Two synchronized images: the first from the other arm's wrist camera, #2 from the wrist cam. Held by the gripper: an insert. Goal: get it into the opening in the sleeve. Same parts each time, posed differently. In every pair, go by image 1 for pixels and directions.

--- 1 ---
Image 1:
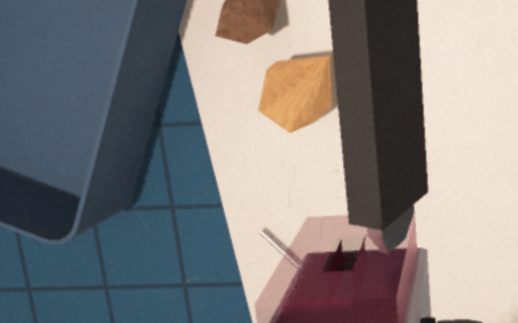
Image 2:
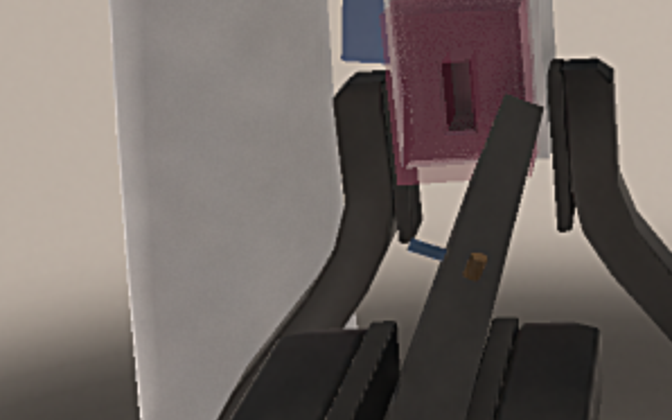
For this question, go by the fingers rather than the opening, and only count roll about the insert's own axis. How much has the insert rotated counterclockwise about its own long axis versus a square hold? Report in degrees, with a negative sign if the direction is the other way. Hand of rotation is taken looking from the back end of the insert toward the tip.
-23
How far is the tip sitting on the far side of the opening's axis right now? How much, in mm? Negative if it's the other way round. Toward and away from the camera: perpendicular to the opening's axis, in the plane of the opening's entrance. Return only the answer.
-4

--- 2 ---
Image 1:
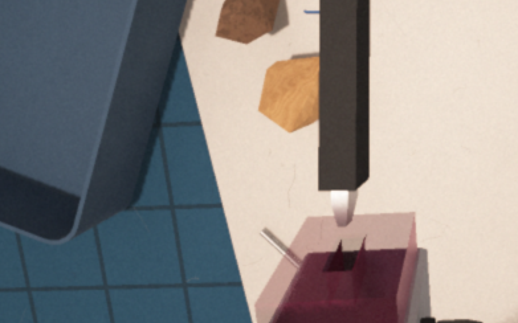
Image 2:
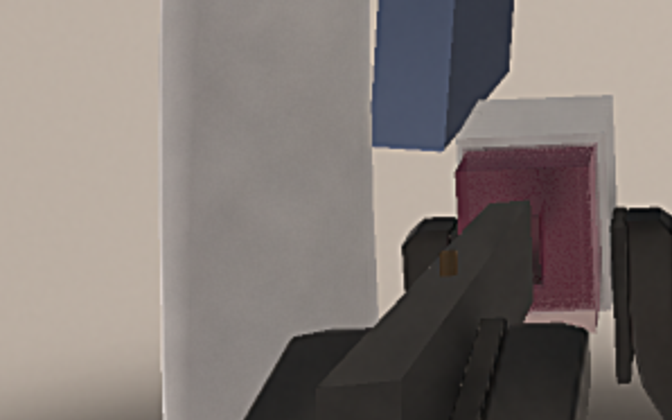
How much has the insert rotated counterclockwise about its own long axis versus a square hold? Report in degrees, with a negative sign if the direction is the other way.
3
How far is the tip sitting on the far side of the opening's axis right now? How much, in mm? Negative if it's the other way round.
3
